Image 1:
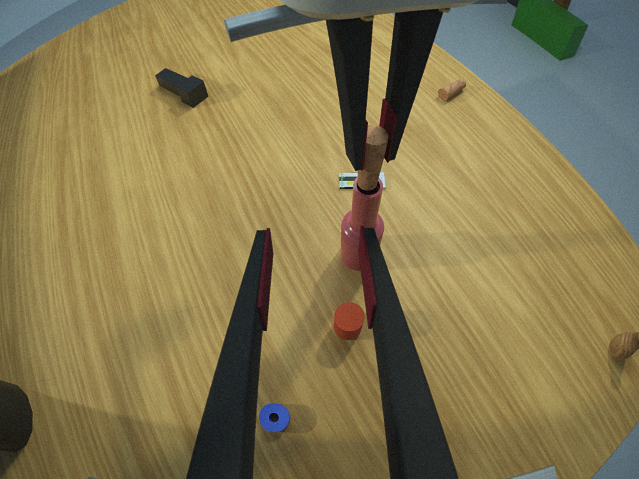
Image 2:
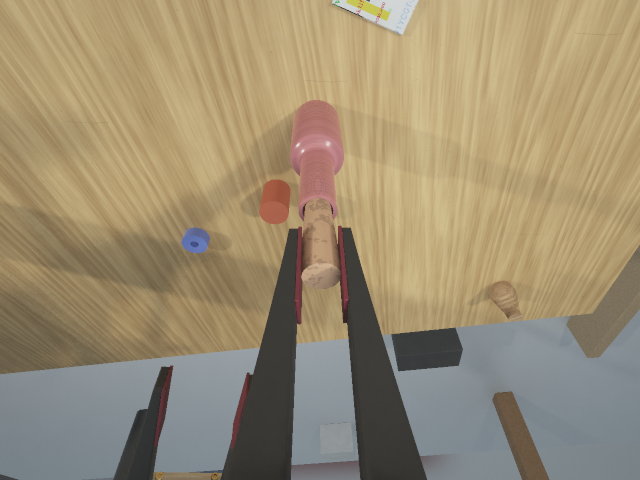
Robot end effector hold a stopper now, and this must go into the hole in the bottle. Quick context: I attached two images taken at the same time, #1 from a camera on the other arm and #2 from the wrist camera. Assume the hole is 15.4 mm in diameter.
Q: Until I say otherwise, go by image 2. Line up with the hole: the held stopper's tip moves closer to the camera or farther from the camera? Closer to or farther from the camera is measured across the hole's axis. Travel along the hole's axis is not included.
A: Farther
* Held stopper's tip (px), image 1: (367, 182)
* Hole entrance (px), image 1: (368, 185)
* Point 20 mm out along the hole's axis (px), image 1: (370, 165)
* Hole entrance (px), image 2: (317, 211)
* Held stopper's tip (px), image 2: (317, 208)
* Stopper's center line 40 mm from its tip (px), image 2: (321, 268)
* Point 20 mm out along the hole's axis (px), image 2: (318, 238)
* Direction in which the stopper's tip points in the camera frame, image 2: [-0.05, -0.68, 0.73]
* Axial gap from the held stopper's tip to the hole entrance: 0 mm
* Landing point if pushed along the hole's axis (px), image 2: (317, 207)
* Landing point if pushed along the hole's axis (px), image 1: (367, 182)
